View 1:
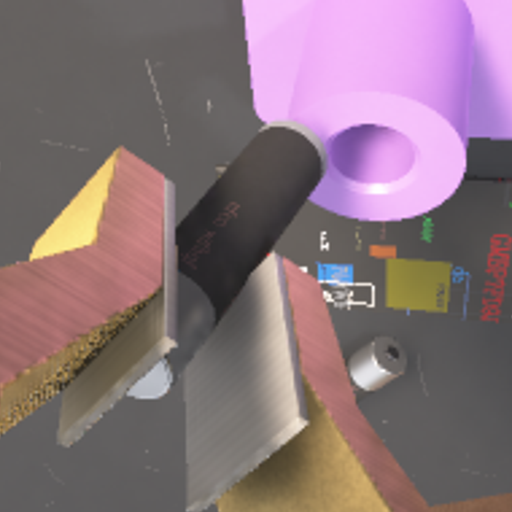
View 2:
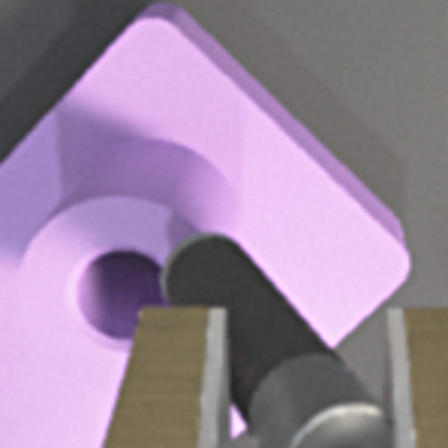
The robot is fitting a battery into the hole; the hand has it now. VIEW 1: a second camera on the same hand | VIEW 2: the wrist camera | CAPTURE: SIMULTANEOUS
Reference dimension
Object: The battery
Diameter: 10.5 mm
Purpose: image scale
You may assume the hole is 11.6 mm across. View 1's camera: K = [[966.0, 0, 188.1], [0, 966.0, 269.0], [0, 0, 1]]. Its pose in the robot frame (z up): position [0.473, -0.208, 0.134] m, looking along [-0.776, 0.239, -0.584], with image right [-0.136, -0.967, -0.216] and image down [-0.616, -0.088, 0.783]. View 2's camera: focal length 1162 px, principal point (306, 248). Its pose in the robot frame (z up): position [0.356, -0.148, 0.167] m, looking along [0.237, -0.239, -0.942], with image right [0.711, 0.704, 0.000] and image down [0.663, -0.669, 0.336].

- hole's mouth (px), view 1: (371, 160)
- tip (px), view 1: (291, 153)
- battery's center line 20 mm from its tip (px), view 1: (227, 235)
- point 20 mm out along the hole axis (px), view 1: (354, 276)
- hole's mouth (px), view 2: (124, 299)
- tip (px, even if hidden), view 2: (205, 274)
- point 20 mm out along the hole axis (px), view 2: (94, 374)
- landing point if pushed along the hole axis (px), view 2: (208, 263)
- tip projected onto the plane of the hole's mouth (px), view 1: (295, 135)
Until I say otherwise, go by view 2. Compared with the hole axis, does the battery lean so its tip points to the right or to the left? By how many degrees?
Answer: 19° left
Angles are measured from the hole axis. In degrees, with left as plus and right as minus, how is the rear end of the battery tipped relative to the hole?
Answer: -19°
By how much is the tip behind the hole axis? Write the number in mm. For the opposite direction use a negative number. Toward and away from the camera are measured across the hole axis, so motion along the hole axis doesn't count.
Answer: -7.3
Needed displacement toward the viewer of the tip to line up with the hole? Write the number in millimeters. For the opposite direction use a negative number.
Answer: -7.3
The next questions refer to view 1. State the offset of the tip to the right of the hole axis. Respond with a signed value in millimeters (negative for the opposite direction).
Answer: -10.6
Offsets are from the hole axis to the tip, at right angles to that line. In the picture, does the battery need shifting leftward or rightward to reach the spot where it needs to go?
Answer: It needs shifting rightward.
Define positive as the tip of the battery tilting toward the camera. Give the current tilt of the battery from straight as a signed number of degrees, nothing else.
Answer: -12
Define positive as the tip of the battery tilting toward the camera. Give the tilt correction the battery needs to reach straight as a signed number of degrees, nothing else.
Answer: 12
